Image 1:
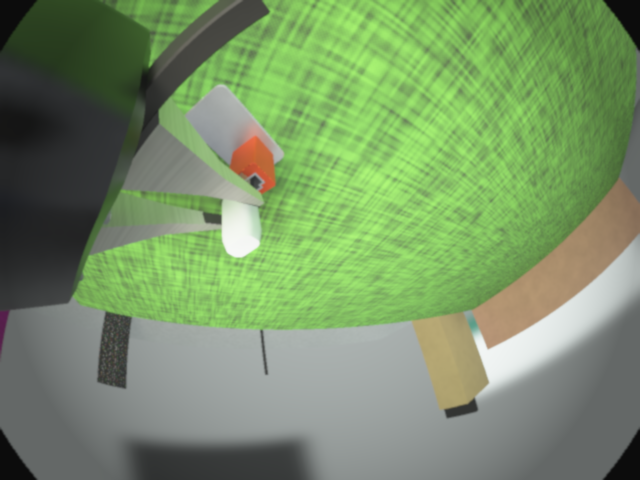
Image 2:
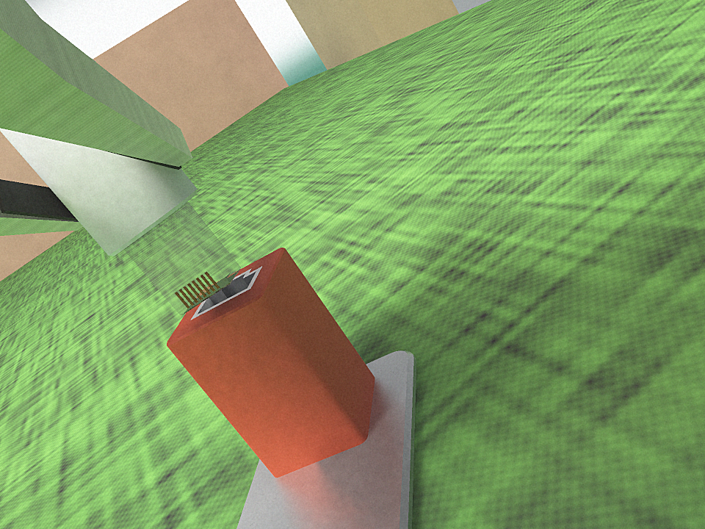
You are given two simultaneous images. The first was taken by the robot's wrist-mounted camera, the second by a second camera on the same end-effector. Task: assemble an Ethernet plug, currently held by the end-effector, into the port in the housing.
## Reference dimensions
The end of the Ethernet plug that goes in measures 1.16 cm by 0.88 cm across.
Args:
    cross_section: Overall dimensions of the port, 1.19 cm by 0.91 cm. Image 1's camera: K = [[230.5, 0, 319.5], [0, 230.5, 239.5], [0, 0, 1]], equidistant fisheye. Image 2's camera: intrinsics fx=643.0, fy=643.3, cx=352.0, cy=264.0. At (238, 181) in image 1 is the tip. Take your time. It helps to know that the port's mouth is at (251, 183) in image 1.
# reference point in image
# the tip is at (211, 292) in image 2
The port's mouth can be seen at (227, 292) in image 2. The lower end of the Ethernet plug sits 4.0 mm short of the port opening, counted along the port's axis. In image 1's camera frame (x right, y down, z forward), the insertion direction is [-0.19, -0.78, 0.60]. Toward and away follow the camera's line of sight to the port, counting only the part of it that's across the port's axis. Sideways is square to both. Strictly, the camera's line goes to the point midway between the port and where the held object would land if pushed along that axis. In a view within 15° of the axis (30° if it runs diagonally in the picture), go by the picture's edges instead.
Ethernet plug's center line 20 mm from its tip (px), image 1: (239, 204)
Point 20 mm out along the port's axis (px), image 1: (250, 206)
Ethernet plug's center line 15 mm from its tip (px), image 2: (155, 224)
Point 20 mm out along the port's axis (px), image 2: (162, 207)
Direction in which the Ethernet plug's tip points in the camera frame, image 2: [0.58, 0.77, 0.25]
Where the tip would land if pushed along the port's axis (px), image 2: (225, 309)
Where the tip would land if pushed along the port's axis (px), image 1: (238, 177)

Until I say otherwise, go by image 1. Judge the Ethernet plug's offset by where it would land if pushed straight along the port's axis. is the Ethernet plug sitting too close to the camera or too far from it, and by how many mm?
too close to the camera, 4.1 mm

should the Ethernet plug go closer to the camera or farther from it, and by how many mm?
farther from the camera, 4.1 mm

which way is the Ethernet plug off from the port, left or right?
left

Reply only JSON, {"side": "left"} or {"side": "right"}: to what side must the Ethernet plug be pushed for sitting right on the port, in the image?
{"side": "right"}

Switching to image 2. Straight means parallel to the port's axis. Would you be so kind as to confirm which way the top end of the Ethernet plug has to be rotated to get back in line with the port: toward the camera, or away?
Toward

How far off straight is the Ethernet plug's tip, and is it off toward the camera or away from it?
5°, toward the camera

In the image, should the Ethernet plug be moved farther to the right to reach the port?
Yes

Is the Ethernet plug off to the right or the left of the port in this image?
The left
